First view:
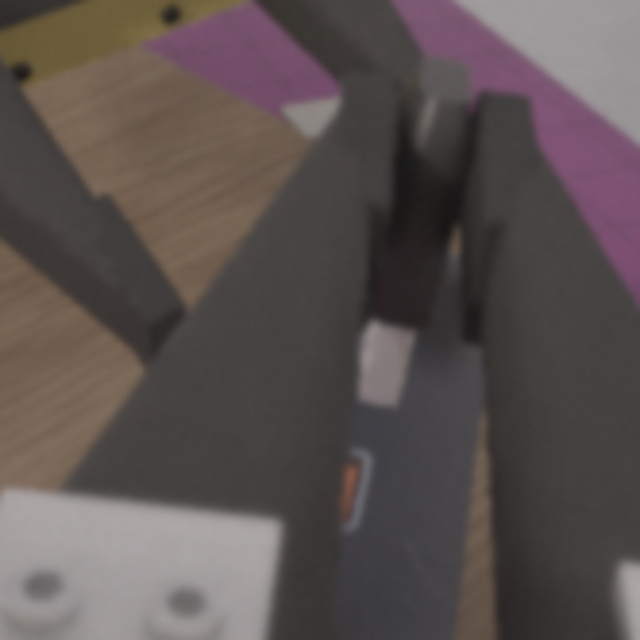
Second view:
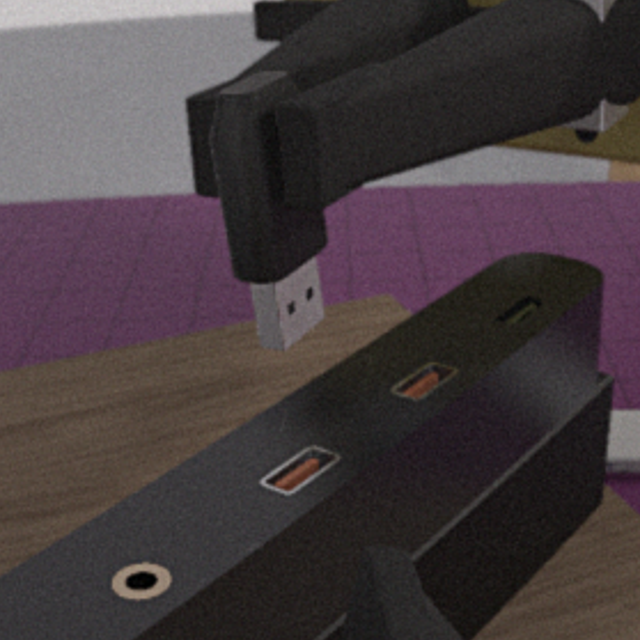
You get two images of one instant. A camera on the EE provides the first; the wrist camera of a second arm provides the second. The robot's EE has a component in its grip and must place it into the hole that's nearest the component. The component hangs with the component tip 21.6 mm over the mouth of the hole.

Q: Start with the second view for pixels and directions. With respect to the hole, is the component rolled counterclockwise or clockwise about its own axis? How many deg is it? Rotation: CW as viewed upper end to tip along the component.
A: counterclockwise, 6°

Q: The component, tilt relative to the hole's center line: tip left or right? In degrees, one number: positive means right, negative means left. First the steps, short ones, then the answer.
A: Tip at (293, 332)
30 mm back along its center line: (264, 147)
If it were straight, that would be at (282, 145)
The difference has a component of 18.6 px left
At about 6.92 px/mm, that's 18.6 / 6.92 = 2.7 mm
Its upper end leans asin(2.7 / 30) = 5° that way, so its tip points right
So: 5

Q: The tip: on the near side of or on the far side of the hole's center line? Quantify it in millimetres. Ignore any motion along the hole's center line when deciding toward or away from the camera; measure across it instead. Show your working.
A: The second view: tip at (293, 332), hole at (300, 469)
The first view: tip at (379, 373), hole at (339, 487)
Let g be the gap along the axis, d the offset away from the second view's camera, and s the offset to the right in the second view
s ≈ -0.2 mm
In the second view it looks 21.0 mm out along the axis: 0.85 g + 0.53 d = 21.0
In the first view it looks 13.1 mm out along the axis: 0.74 g - 0.56 d - 0.38 s = 13.1
Solving: g = 21.5 mm, d = 5.1 mm
So: far side, 5.1 mm
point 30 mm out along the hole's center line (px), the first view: (364, 291)
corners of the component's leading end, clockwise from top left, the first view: (364, 341), (399, 347), (396, 408), (359, 401)
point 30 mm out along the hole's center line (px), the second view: (292, 295)
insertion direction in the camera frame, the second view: [0.09, 0.89, 0.44]
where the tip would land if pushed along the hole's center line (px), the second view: (298, 453)
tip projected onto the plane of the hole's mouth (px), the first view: (360, 513)

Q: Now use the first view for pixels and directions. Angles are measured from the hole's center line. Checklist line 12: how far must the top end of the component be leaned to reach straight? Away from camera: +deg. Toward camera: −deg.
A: -3°
